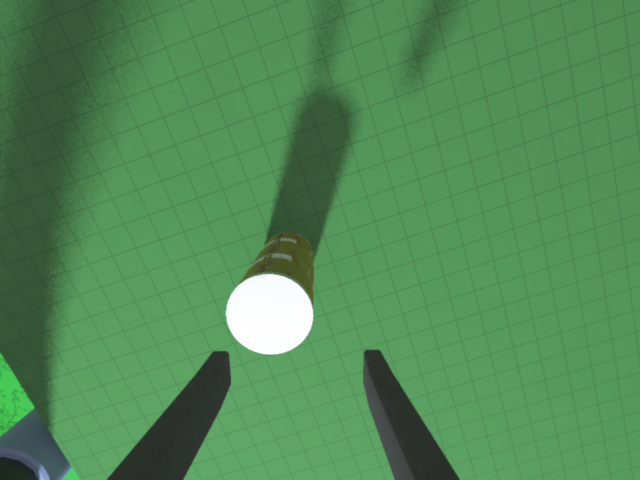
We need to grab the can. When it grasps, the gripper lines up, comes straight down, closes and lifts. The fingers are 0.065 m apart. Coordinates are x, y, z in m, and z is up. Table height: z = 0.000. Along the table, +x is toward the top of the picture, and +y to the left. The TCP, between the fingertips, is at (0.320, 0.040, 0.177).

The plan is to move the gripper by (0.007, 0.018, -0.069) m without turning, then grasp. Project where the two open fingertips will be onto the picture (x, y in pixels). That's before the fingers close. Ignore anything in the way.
(230, 298) and (323, 298)

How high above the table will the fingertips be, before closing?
0.108 m

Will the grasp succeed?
Yes.

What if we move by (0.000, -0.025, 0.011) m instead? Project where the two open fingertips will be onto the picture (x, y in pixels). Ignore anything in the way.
(279, 383) and (422, 381)

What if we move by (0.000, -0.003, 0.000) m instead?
(236, 368) and (368, 367)

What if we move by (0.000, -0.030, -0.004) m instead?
(292, 364) and (422, 362)

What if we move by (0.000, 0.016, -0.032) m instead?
(217, 335) and (328, 334)

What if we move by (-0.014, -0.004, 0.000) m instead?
(240, 393) and (370, 392)

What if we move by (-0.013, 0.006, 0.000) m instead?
(219, 392) and (349, 391)

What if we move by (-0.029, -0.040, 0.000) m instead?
(311, 418) and (438, 417)
